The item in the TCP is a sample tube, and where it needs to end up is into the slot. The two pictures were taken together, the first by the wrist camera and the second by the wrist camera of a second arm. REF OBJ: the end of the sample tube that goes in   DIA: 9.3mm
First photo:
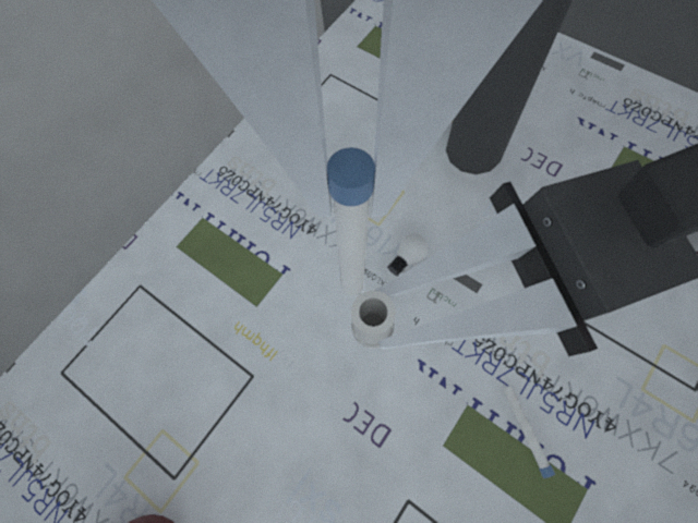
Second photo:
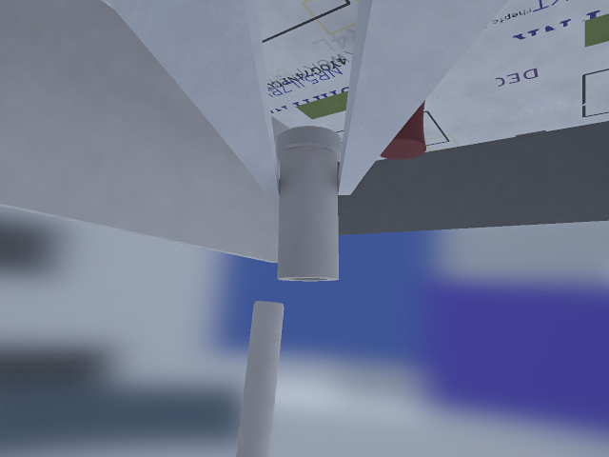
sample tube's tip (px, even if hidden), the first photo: [352, 285]
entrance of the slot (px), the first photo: [373, 312]
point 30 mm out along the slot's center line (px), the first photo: [374, 297]
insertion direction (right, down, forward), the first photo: [0.04, 0.30, 0.95]
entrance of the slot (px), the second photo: [308, 279]
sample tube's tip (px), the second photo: [269, 302]
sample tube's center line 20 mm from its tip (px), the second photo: [261, 371]
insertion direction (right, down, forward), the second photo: [0.01, -0.98, 0.21]
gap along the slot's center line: 7 mm
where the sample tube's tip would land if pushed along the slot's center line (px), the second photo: [269, 280]
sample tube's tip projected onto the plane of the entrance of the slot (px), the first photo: [352, 289]
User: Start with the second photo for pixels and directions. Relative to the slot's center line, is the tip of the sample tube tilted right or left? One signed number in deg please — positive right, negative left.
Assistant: 5
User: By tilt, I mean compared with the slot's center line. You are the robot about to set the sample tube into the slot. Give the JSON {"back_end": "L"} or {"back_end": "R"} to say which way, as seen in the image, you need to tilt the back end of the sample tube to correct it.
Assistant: {"back_end": "R"}
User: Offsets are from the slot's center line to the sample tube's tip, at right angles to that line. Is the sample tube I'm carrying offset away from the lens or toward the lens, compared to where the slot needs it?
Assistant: It's offset away from the lens.
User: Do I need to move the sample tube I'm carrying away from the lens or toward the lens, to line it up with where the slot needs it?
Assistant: I need to move it toward the lens.
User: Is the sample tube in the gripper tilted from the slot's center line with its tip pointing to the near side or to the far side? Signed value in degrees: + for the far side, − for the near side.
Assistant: 3
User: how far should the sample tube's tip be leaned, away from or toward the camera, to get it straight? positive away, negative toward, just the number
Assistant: -3°
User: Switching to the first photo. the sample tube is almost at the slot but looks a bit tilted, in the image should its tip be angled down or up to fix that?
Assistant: its tip should be angled up.
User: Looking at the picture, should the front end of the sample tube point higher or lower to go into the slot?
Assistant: higher
